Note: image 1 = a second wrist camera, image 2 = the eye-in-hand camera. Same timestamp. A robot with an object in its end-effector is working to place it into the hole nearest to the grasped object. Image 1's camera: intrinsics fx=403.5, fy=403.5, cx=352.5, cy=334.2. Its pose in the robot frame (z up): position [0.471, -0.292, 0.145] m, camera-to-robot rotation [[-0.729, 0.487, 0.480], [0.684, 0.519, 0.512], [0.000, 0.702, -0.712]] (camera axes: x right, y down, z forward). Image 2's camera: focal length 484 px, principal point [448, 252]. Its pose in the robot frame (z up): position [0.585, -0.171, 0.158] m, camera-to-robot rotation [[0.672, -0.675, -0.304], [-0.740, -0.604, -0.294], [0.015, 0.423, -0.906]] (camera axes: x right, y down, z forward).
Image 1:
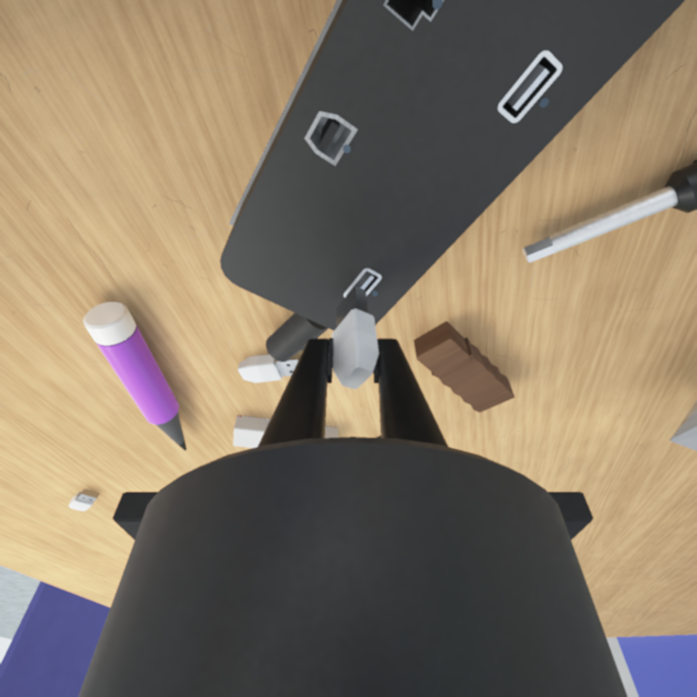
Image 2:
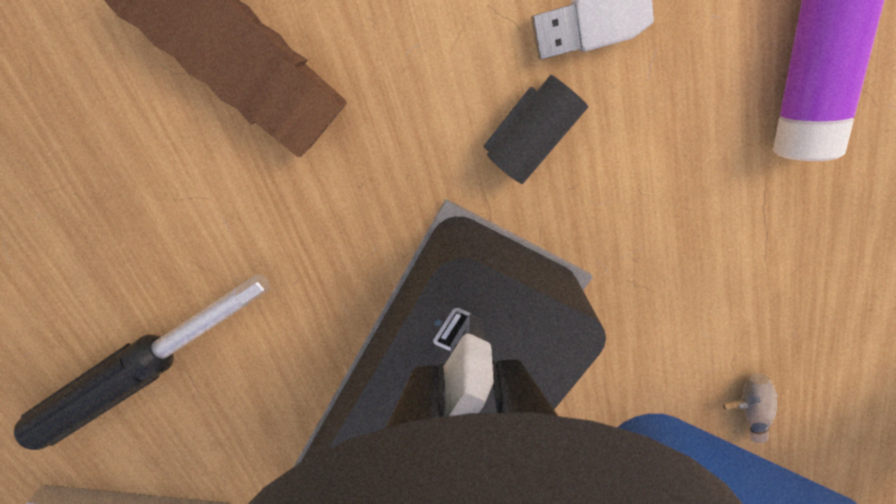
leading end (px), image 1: [350, 299]
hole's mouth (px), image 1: [362, 286]
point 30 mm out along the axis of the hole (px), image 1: [364, 351]
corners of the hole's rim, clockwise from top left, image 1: [366, 270], [379, 277], [358, 301], [346, 295]
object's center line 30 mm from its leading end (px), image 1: [356, 371]
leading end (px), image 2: [467, 332]
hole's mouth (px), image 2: [453, 329]
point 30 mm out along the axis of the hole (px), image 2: [456, 400]
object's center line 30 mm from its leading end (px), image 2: [466, 403]
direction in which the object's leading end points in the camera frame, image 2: [0.04, -0.39, 0.92]
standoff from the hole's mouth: 5 mm
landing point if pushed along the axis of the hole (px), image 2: [466, 323]
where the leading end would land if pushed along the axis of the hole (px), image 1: [350, 290]
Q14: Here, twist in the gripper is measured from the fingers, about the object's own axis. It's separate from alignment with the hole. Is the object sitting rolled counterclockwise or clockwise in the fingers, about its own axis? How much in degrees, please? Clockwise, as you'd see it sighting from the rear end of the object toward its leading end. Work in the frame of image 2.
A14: clockwise, 32 deg
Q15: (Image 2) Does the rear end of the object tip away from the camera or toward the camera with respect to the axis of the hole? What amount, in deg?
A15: toward, 2 deg
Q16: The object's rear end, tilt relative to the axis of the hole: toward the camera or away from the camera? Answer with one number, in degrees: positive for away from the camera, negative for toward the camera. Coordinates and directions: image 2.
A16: -2
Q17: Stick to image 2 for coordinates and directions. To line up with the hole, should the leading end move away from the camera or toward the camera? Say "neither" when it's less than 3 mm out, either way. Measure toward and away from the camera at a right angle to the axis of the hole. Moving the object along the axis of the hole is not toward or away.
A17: neither
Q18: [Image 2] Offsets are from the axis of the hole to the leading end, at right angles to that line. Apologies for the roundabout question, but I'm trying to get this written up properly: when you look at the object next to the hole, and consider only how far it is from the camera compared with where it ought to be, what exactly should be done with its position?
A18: Move it farther from the camera
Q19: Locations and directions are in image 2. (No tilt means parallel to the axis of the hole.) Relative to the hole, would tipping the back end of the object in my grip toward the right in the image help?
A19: Yes
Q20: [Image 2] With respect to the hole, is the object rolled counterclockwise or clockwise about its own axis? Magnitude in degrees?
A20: counterclockwise, 1 deg
